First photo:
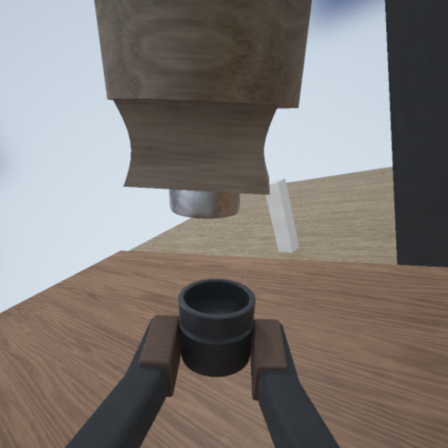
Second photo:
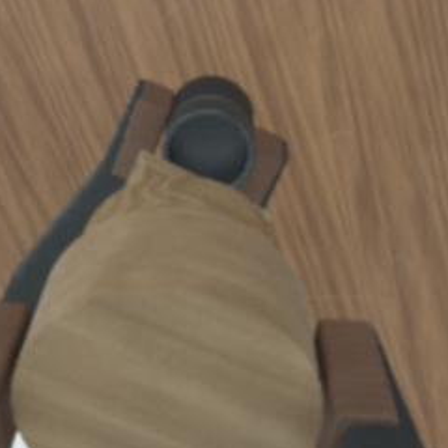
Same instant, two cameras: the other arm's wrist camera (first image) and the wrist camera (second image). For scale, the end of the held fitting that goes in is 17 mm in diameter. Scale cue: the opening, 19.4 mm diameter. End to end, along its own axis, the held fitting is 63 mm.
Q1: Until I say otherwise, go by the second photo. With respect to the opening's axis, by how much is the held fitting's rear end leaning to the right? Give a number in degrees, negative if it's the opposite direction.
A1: +1
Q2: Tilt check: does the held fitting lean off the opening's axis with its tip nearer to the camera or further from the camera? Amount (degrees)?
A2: 4° further
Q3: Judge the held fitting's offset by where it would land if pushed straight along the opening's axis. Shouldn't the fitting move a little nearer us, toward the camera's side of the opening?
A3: Yes
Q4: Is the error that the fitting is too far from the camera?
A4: Yes
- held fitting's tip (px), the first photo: [204, 210]
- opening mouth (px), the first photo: [216, 295]
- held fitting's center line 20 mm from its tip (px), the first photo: [204, 112]
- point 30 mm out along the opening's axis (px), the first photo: [218, 189]
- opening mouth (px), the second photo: [207, 156]
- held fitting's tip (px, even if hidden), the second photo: [184, 217]
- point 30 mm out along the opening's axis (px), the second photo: [202, 221]
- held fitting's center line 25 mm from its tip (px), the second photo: [178, 278]
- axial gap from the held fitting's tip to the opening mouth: 25.8 mm
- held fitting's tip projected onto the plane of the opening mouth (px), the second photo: [191, 162]
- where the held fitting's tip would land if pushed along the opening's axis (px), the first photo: [205, 300]
